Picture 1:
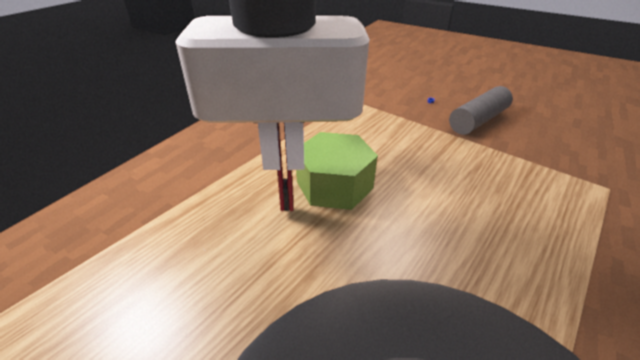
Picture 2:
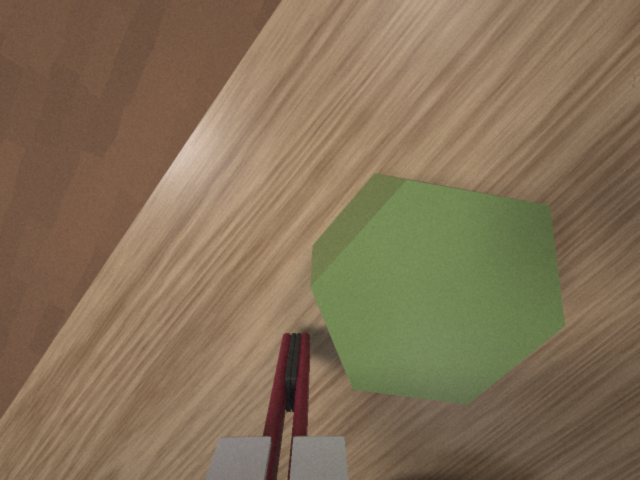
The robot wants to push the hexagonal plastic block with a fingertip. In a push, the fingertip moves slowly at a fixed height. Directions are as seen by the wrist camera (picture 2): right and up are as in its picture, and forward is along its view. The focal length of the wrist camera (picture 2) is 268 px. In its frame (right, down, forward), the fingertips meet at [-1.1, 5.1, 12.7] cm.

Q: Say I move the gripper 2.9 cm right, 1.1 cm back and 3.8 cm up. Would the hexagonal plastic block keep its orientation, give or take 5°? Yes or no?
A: No

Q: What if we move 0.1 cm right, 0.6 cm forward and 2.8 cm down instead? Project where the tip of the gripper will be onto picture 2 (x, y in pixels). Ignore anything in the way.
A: [299, 399]
